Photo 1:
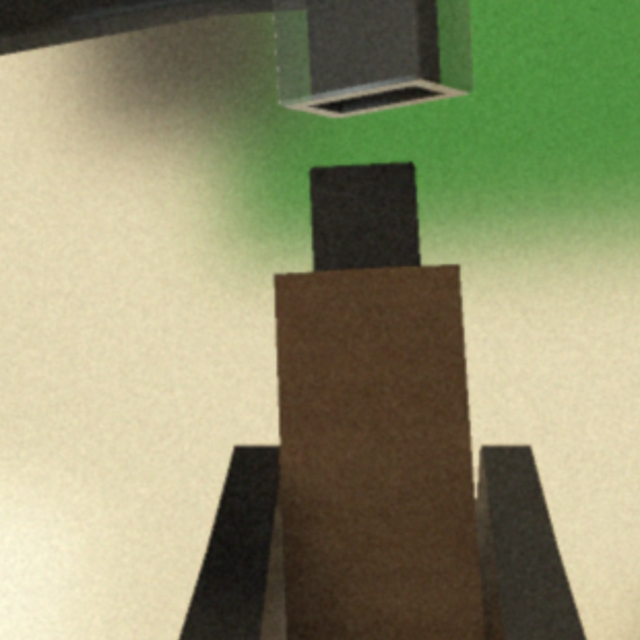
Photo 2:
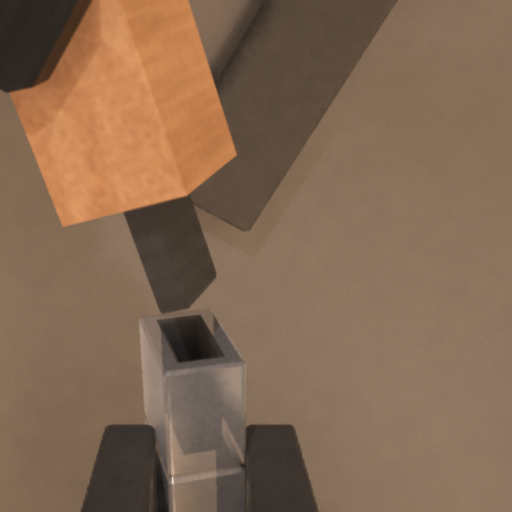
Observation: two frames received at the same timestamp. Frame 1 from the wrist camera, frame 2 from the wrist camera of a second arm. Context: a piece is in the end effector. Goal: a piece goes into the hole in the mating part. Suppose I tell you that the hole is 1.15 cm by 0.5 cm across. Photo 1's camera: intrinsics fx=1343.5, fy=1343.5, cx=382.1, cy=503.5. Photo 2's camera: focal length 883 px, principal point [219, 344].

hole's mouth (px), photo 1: [376, 100]
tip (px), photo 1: [362, 172]
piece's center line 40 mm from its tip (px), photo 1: [383, 582]
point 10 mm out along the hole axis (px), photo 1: [381, 207]
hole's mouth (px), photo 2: [189, 337]
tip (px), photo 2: [190, 295]
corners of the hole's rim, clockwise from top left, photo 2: [160, 320], [197, 316], [221, 355], [179, 361]
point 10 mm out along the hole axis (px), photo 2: [186, 261]
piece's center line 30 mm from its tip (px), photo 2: [99, 37]
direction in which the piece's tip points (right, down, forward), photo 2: [0.31, 0.89, 0.34]
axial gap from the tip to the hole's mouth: 6.5 mm
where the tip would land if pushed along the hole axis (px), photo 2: [191, 344]
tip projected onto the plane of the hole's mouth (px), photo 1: [358, 103]
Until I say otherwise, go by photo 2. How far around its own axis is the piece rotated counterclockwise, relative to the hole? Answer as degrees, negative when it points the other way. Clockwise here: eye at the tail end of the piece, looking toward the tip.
-34
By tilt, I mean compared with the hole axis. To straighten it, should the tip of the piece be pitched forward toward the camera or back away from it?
The tip should be pitched back away from the camera.
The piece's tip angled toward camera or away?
toward
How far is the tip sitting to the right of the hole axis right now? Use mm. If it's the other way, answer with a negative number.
0.3
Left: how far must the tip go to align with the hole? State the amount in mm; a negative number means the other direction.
0.3
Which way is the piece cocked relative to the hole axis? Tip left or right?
right
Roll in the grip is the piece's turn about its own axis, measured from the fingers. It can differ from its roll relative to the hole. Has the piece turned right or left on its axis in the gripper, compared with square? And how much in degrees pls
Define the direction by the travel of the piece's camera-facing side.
right, 1°
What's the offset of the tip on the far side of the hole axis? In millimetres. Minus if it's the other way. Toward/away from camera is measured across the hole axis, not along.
-1.9
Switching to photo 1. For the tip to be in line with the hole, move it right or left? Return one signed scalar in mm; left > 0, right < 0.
-1.7
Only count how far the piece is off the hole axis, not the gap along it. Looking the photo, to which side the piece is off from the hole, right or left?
Left
